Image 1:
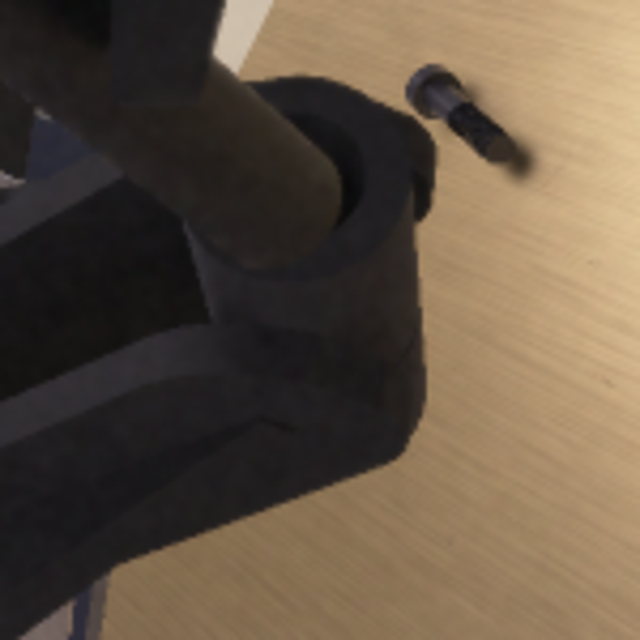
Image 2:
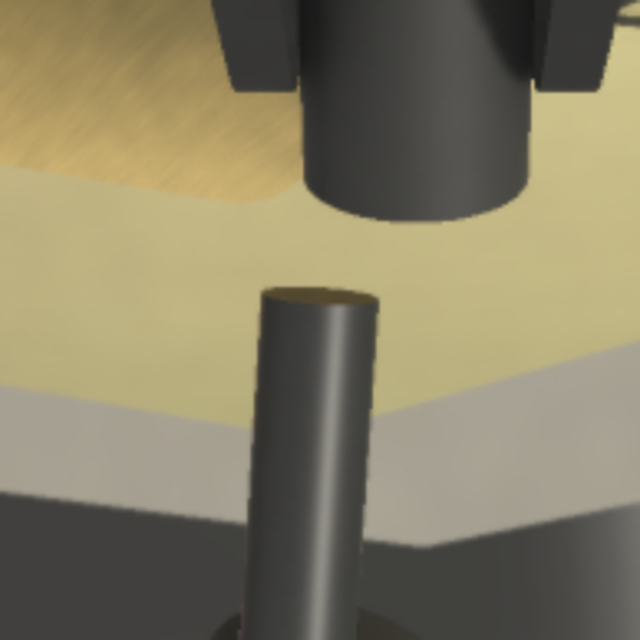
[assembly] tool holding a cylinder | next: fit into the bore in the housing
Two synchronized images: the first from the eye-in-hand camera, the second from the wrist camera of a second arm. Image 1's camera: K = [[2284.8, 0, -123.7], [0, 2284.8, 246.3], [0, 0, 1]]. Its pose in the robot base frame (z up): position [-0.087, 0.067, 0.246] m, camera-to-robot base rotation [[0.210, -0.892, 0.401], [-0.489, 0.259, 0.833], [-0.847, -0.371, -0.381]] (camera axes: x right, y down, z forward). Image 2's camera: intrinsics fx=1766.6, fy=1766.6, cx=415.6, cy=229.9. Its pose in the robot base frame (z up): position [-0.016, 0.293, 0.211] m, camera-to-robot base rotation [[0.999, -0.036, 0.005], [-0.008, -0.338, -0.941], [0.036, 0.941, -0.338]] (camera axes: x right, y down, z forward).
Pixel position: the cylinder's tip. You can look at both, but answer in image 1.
(277, 205)
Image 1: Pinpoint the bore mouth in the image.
(292, 176)
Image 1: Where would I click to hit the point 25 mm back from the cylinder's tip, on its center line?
(74, 36)
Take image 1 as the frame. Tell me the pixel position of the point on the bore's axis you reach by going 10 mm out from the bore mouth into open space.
(280, 106)
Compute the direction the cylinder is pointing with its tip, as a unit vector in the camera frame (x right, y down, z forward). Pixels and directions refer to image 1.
[0.57, 0.35, 0.74]
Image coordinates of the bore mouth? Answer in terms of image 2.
(416, 173)
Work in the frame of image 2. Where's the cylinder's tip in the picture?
(320, 295)
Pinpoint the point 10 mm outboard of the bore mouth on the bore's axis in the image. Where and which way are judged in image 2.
(416, 300)
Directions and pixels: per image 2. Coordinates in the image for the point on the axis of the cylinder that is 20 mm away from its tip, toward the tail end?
(302, 567)
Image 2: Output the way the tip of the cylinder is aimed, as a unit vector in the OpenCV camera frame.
[0.07, -0.99, -0.10]
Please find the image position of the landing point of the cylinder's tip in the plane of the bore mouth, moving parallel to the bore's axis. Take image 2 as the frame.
(316, 169)
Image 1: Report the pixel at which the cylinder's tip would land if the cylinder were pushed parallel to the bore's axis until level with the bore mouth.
(290, 270)
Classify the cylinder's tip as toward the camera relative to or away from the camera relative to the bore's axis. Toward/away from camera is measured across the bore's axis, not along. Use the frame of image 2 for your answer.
Away
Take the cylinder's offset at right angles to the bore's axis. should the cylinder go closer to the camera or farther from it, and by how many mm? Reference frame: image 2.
closer to the camera, 1 mm
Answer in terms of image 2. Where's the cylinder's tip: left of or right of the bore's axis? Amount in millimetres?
Left, 7 mm
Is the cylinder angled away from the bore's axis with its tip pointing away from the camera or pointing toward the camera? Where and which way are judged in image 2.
Away
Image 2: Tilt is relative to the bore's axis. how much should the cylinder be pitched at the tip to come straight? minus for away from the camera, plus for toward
+20°
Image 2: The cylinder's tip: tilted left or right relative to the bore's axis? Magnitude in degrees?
Right, 5 degrees
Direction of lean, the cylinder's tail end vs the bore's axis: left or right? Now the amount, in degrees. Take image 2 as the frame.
Left, 5 degrees
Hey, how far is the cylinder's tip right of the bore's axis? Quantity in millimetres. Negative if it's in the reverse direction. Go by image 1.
-1
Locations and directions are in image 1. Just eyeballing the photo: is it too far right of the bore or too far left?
It's too far left.
